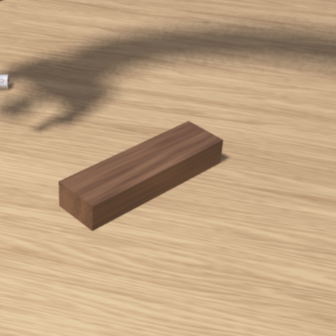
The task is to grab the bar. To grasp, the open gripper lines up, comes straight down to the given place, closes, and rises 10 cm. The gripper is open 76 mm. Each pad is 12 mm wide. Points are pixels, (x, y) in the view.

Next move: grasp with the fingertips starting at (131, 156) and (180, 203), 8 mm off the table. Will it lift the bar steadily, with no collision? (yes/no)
yes
